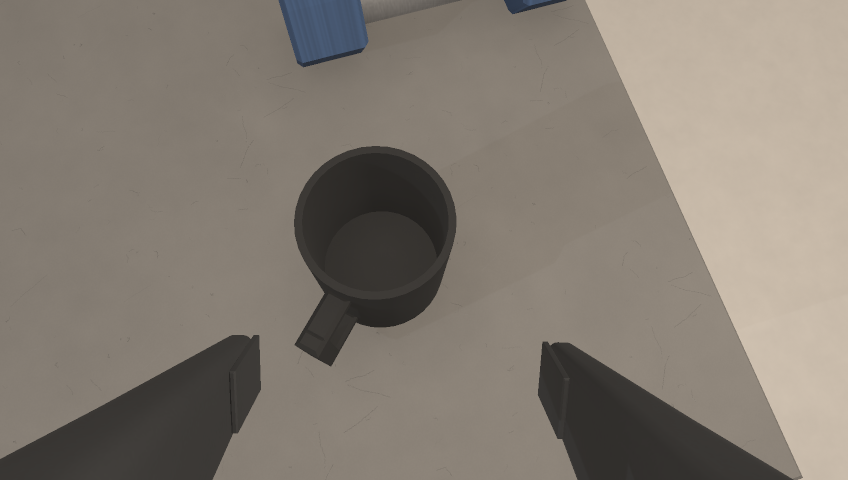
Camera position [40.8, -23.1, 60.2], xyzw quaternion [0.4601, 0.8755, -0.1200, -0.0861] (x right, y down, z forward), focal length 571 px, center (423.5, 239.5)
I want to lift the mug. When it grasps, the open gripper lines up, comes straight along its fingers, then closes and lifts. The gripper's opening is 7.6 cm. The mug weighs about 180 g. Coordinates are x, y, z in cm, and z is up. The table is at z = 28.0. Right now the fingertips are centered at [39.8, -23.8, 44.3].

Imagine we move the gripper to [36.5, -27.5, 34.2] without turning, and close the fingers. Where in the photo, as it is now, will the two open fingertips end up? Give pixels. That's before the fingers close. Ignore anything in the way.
[293, 273] and [457, 277]

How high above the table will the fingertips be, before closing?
6.2 cm

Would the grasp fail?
No
